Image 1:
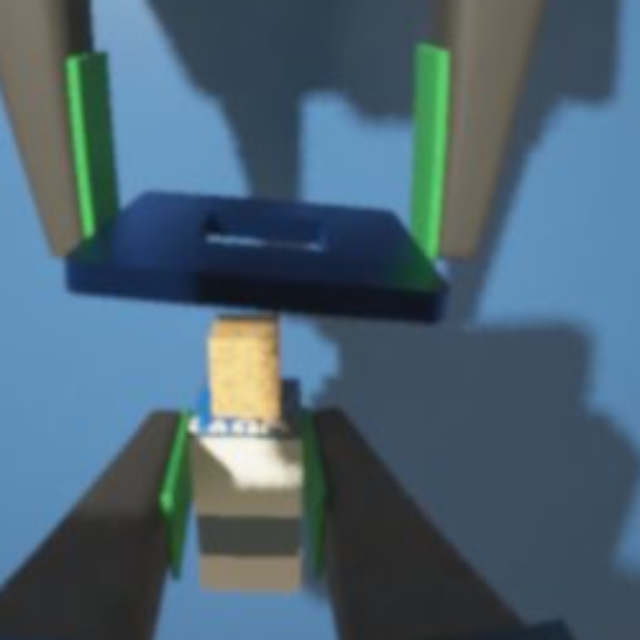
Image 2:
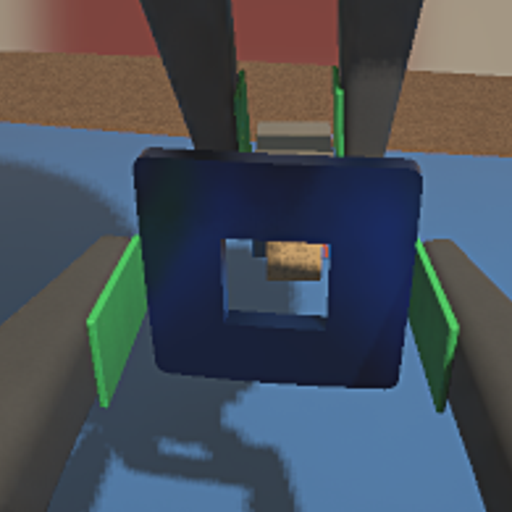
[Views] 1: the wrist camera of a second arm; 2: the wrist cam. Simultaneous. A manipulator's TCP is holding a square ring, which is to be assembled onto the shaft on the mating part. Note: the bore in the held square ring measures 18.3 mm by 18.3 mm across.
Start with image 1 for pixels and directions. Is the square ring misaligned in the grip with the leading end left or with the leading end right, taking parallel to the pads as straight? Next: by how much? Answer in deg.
5° left
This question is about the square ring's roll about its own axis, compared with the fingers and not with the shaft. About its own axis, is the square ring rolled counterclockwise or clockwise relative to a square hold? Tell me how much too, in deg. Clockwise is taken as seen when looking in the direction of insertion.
0°
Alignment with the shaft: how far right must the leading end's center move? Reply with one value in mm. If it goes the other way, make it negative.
-3
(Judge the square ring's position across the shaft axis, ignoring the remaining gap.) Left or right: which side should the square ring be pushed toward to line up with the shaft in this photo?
left
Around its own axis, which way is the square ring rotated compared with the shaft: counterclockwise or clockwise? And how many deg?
0°
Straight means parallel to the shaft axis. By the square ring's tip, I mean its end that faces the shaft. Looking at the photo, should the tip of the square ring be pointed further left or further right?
It should be pointed further right.
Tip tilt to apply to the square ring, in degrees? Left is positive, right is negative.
-5°
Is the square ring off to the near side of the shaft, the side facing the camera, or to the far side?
near
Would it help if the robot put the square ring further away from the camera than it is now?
Yes
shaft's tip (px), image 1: (246,326)
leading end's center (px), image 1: (261,256)
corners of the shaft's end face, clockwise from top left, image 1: (217,313), (279,314), (278,339), (209,339)
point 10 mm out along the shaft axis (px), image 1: (244,269)
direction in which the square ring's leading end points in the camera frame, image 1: [-0.07, 0.95, 0.29]
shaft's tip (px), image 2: (294,258)
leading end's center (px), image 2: (277,272)
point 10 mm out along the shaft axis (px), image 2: (294,286)
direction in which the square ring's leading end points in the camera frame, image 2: [0.10, -0.31, 0.95]
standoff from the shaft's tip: 14 mm
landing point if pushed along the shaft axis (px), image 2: (278,233)
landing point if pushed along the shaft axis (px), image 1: (262,340)
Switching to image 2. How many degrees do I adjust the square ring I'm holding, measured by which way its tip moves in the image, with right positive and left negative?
-5°
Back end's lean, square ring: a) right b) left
b
